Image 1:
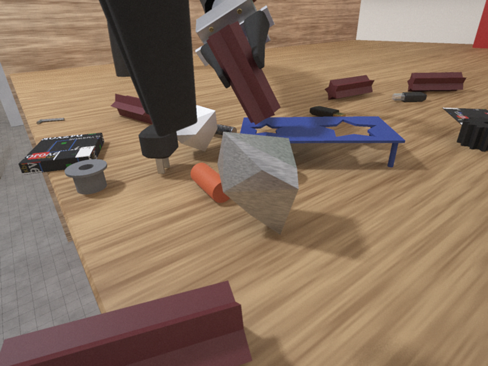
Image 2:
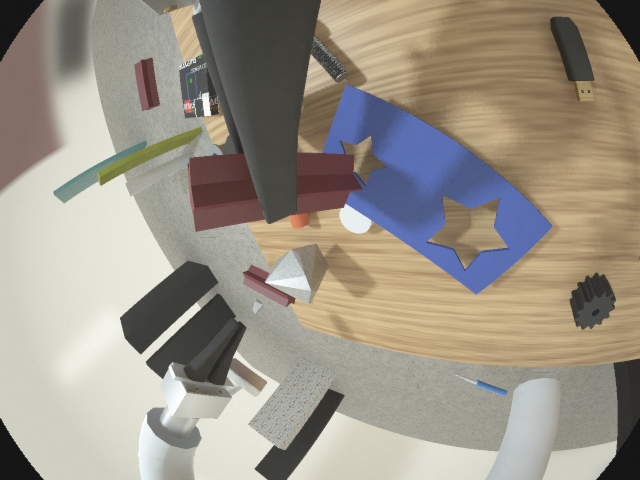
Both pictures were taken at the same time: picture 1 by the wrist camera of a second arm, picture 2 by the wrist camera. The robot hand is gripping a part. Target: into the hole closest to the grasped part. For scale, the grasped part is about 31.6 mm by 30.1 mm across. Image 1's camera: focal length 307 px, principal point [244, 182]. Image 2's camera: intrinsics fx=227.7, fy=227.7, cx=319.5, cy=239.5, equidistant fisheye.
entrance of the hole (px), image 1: [266, 128]
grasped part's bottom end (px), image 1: [265, 116]
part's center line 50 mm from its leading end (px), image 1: [239, 66]
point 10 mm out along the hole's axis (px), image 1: [266, 118]
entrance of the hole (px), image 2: [359, 160]
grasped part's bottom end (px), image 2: [343, 179]
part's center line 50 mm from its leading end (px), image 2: [259, 184]
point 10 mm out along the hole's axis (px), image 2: [353, 164]
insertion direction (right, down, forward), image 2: [0.51, -0.54, 0.67]
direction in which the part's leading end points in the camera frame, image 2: [0.82, -0.19, 0.55]
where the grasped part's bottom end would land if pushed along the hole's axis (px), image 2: [353, 171]
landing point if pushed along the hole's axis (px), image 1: [265, 131]

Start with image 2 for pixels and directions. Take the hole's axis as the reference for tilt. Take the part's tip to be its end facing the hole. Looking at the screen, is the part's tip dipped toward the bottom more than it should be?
Yes

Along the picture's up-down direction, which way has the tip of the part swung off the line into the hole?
Downward

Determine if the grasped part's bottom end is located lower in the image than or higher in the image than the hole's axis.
lower

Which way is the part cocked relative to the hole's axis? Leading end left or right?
right

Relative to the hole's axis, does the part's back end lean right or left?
left

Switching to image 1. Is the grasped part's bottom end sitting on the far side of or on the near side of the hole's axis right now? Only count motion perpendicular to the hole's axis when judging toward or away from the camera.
near side

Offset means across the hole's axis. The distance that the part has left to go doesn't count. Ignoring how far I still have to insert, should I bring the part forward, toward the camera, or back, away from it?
I should bring it back.
